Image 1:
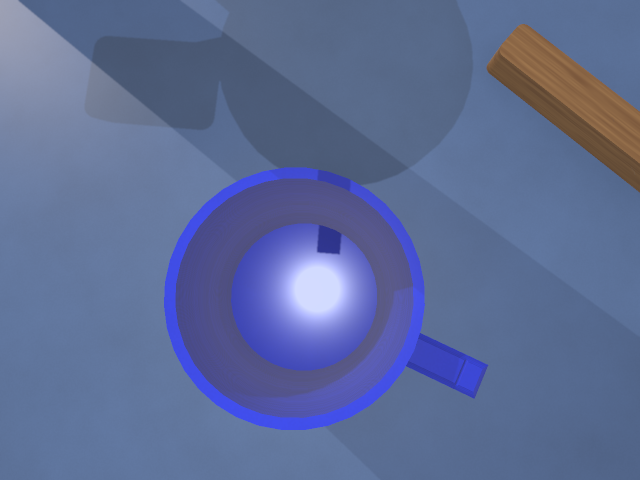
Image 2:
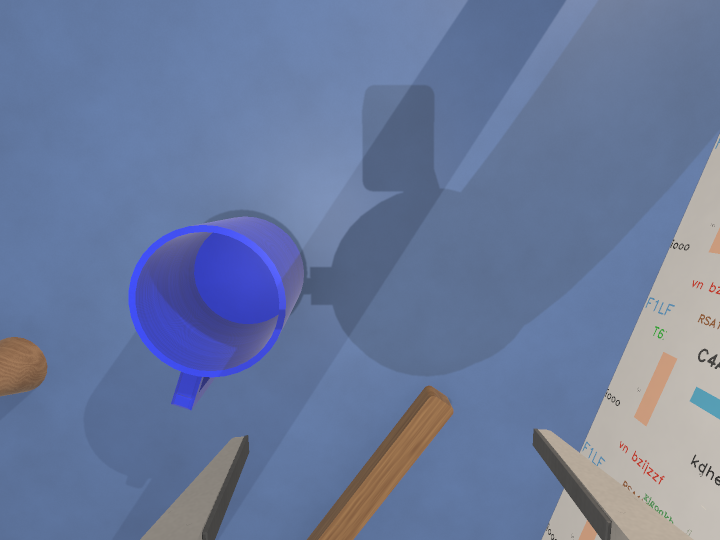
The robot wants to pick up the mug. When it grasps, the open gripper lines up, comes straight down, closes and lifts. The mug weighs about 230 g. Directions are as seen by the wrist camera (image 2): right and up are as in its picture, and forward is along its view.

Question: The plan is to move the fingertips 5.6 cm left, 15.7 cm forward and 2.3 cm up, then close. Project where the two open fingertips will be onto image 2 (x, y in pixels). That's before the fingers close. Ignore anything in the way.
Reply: (220, 304) and (339, 302)

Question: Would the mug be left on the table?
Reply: No.

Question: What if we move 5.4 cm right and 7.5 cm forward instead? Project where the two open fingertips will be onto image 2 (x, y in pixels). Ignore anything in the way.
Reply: (423, 374) and (593, 370)

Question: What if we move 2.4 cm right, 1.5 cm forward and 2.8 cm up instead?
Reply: (348, 323) and (597, 318)

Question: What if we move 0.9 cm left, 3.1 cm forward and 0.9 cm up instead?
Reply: (243, 378) and (466, 373)
